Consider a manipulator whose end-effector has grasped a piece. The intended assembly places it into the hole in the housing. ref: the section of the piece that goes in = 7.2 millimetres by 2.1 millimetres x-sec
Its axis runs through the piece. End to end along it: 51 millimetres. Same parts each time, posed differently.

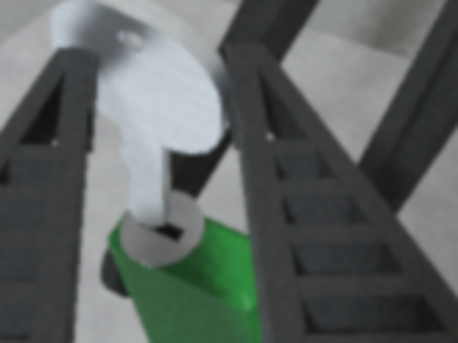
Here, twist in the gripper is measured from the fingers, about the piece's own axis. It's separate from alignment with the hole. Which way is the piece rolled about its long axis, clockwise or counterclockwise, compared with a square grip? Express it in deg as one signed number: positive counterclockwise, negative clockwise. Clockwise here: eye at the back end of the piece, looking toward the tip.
-32

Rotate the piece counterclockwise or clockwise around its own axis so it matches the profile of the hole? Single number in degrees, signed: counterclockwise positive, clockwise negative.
-3

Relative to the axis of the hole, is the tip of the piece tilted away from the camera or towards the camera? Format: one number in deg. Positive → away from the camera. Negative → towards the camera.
+12

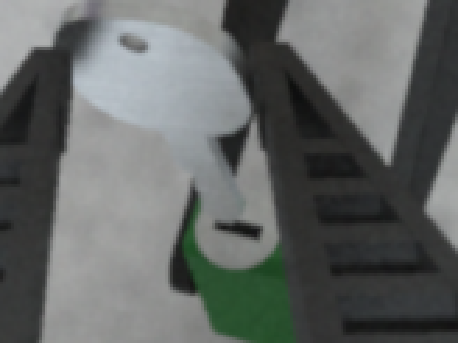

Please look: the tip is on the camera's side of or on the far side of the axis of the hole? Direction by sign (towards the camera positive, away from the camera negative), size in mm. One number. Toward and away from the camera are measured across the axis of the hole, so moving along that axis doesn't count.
+1.7

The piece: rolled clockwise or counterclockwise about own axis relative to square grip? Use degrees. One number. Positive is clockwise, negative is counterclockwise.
+19

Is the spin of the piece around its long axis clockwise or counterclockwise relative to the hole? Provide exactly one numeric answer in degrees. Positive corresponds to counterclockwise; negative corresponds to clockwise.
+3

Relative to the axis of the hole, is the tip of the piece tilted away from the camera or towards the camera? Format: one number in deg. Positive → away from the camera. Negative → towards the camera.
-3

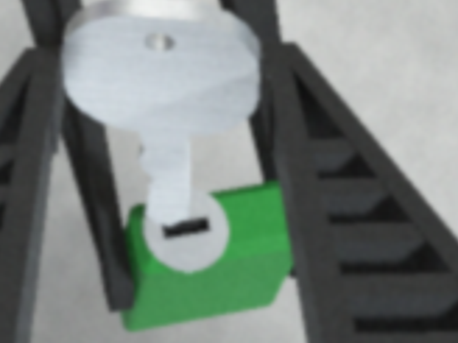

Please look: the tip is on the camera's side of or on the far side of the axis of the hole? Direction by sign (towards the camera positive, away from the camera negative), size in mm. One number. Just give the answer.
+2.2

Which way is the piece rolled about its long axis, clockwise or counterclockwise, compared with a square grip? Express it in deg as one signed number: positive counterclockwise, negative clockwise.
-7

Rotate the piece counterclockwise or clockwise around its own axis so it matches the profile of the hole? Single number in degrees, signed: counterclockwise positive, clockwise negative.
+19

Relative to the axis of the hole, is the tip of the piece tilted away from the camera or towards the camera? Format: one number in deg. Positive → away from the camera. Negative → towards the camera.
-5

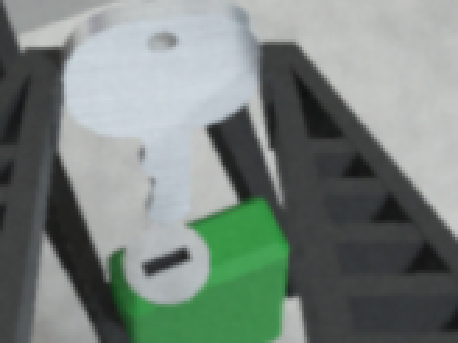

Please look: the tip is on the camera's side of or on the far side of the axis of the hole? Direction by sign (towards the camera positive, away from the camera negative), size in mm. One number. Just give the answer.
-3.3

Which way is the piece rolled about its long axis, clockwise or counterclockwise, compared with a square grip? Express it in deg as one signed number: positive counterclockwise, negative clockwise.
+7

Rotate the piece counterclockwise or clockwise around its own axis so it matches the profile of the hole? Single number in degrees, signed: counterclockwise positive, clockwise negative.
+14

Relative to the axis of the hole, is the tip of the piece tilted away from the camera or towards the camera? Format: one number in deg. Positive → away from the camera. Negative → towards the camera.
0

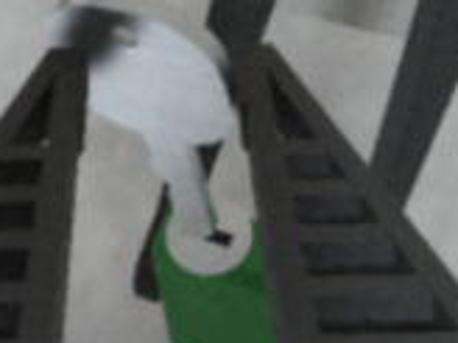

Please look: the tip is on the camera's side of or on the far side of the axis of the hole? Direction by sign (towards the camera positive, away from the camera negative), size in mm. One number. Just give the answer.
+3.1

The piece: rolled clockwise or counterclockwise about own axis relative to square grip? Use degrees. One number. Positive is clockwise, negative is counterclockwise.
+26

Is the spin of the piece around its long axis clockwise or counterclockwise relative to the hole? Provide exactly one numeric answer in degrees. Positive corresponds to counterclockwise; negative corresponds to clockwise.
-2

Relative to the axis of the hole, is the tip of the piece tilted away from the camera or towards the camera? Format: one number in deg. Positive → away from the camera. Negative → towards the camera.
-3

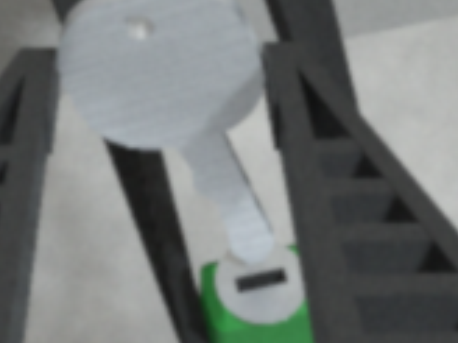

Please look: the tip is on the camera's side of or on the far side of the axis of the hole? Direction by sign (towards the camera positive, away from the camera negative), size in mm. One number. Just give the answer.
-2.0

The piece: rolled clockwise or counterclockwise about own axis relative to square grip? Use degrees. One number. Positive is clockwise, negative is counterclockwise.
+2

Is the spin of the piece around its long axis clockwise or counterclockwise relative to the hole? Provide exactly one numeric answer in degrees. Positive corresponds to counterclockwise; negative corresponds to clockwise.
-12

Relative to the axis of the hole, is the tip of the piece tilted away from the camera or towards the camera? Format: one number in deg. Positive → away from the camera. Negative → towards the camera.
-8

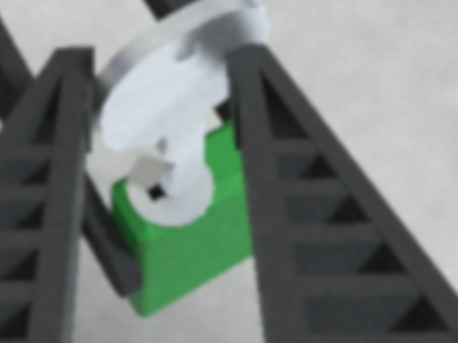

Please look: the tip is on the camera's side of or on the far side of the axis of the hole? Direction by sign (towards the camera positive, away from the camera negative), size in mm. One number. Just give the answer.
+0.5

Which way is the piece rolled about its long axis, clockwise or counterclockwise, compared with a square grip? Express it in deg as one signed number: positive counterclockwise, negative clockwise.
+30

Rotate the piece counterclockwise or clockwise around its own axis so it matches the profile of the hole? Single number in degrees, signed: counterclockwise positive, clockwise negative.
-1

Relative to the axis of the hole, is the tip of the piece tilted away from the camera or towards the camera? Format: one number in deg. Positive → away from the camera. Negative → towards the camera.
+5

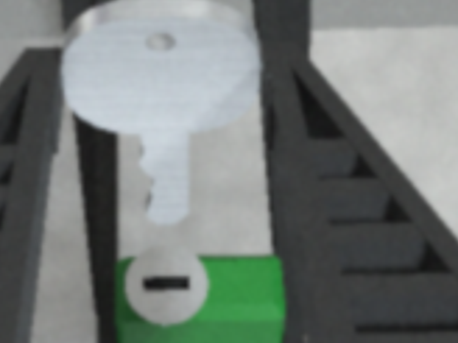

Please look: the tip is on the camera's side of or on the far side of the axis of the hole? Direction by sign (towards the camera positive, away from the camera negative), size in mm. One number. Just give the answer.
0.0

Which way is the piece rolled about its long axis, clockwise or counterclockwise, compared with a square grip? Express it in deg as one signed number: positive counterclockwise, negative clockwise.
0

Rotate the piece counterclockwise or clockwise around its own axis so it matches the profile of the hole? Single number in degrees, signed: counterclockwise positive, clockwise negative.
0

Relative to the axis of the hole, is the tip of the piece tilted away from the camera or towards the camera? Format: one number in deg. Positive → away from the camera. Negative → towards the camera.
0
